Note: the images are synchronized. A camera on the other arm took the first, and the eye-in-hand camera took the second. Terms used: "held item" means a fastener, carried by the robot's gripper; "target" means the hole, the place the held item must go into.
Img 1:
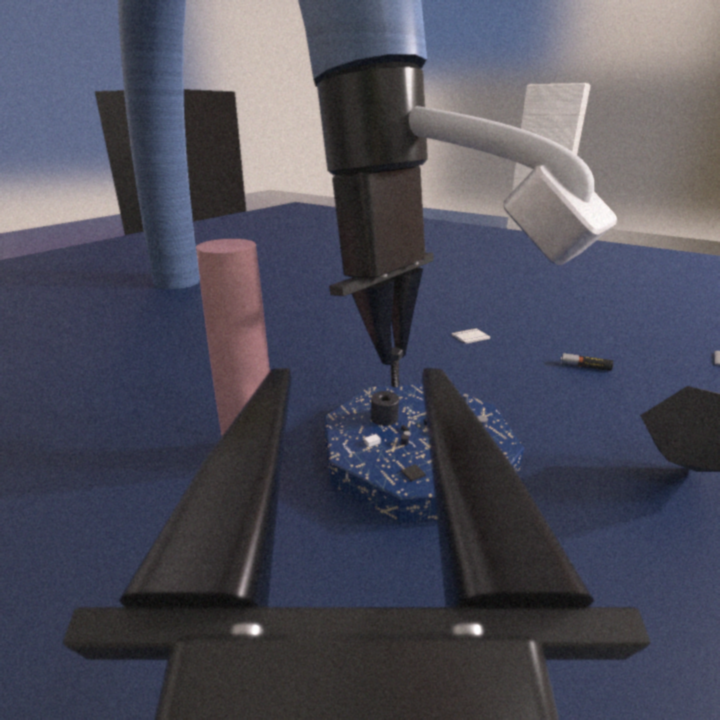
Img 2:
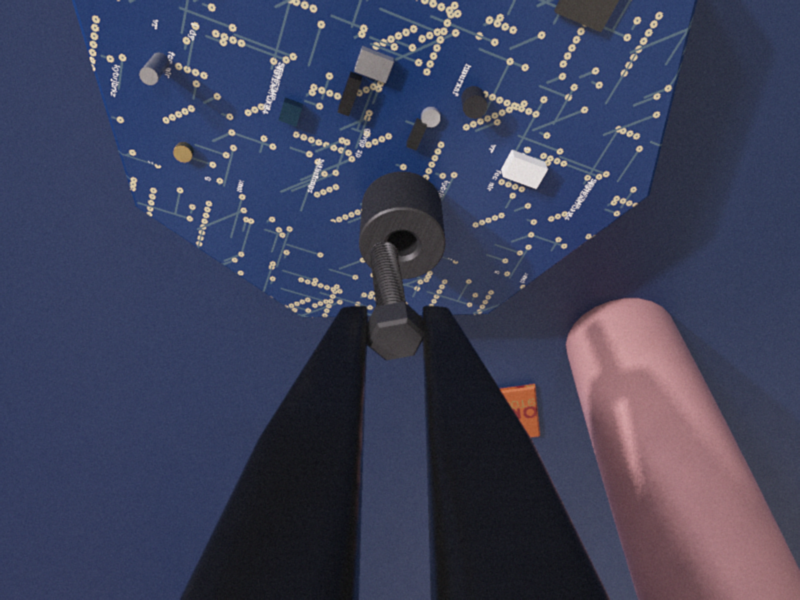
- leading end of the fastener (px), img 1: (395, 385)
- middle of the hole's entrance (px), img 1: (385, 397)
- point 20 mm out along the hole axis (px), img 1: (386, 372)
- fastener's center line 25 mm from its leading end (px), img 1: (394, 354)
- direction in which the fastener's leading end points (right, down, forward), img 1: [0.06, 0.85, 0.52]
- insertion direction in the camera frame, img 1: [0.00, 0.89, 0.46]
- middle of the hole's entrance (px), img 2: (402, 245)
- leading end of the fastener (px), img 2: (383, 252)
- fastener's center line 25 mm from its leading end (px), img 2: (394, 330)
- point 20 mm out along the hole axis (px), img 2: (403, 300)
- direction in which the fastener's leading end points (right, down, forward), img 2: [-0.10, -0.63, 0.77]
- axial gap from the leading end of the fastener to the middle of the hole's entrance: 10 mm
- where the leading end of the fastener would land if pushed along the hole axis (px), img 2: (384, 226)
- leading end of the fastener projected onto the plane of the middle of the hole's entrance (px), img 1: (394, 398)

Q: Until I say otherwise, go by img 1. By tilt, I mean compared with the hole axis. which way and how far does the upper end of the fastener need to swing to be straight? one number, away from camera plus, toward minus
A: +4°

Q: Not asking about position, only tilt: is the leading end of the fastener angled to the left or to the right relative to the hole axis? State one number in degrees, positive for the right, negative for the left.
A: 3

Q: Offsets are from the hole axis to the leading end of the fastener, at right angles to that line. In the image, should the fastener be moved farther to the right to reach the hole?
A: No
